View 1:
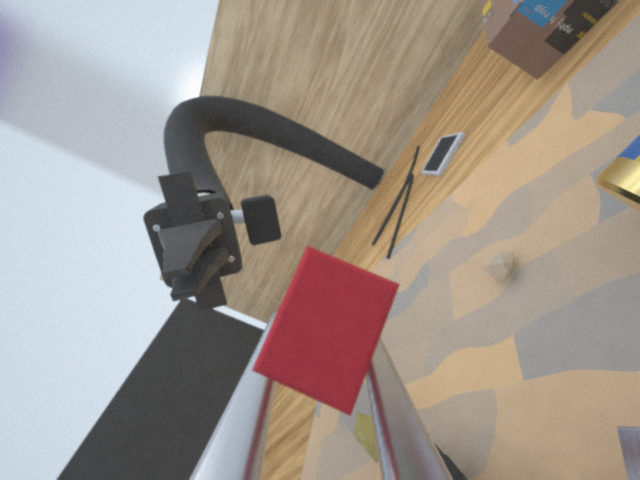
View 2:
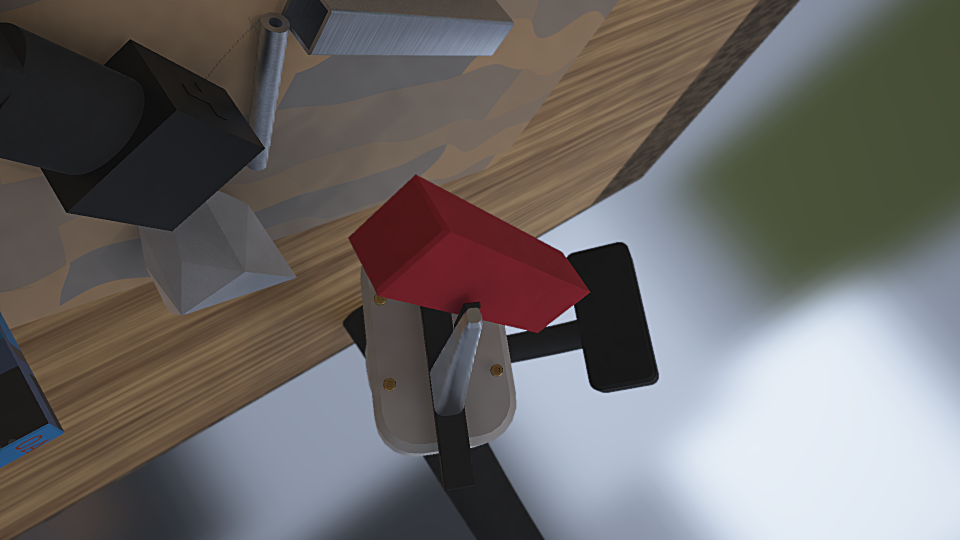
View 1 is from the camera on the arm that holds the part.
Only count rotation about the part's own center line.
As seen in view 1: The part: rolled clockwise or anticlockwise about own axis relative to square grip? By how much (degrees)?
clockwise, 23 degrees

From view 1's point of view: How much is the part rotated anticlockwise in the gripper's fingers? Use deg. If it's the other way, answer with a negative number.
-23

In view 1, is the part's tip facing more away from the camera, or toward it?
away

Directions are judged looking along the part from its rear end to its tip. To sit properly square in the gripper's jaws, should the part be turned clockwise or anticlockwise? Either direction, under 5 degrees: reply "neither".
anticlockwise

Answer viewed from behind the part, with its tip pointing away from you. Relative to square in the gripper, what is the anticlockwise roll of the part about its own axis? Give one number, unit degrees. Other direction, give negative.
-23
